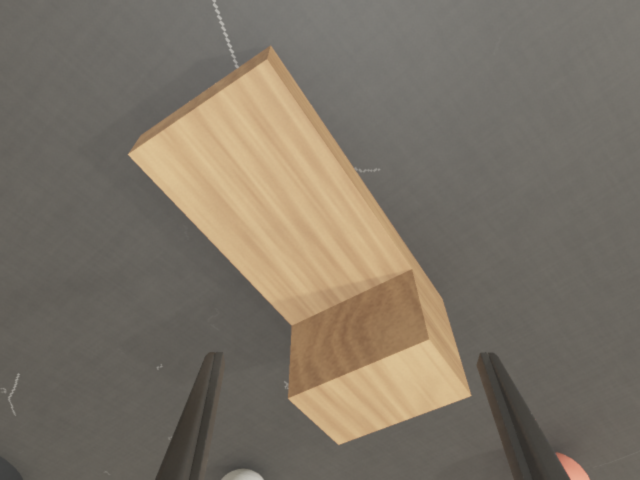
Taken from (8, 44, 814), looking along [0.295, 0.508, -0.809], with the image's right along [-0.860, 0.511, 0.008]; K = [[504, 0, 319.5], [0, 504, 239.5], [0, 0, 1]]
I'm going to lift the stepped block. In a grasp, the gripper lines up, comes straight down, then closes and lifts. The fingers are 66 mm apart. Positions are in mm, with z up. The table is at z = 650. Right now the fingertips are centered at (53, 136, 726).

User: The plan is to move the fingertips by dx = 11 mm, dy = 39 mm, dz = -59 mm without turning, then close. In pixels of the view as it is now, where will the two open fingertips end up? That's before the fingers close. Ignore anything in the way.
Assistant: (284, 309) and (448, 309)

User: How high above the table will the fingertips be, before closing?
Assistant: 17 mm

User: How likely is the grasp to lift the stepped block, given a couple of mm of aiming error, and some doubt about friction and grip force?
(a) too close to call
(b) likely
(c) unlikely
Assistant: c

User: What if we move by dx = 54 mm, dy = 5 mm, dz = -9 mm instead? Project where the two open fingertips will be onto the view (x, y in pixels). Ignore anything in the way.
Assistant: (99, 404) and (312, 404)

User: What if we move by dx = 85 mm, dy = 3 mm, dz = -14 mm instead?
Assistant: (29, 419) and (227, 419)
